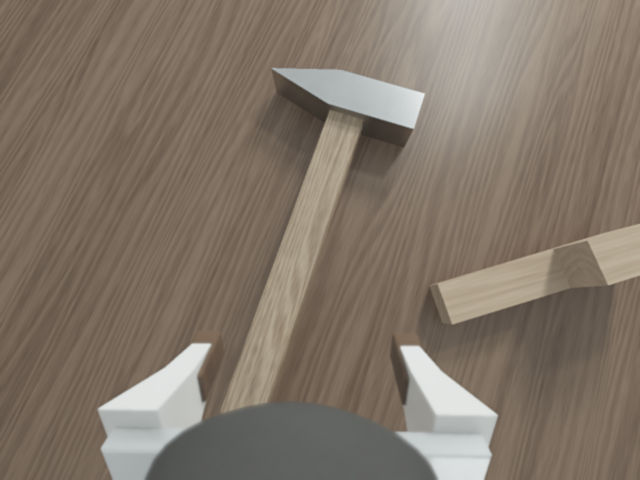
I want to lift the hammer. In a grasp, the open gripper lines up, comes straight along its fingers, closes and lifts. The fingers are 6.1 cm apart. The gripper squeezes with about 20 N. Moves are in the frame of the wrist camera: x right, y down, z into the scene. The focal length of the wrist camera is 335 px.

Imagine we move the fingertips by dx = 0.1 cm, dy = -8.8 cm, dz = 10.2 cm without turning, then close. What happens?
The fingers miss it, and close on air.
